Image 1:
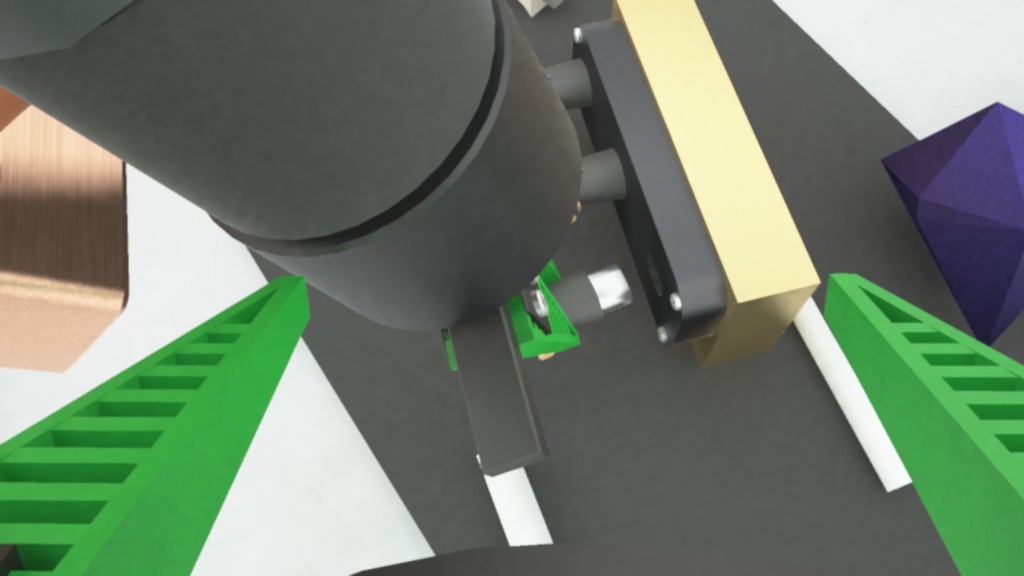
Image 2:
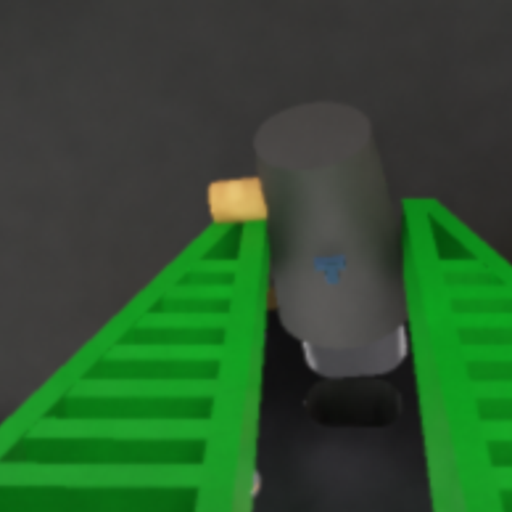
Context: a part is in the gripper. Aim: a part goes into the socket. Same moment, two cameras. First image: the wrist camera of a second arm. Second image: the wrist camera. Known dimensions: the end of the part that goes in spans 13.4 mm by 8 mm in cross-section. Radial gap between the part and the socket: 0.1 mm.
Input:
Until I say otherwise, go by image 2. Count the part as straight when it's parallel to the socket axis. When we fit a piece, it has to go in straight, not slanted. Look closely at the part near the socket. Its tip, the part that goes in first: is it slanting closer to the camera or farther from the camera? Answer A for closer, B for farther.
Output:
B

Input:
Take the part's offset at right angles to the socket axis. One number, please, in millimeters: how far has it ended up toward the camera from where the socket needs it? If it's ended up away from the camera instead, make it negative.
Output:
-1 mm

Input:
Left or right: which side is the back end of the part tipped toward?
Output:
Left

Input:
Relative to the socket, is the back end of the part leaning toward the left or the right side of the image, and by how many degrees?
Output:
Toward the left side, 8 degrees

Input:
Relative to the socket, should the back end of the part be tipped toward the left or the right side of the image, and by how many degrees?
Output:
Toward the right side, 8 degrees
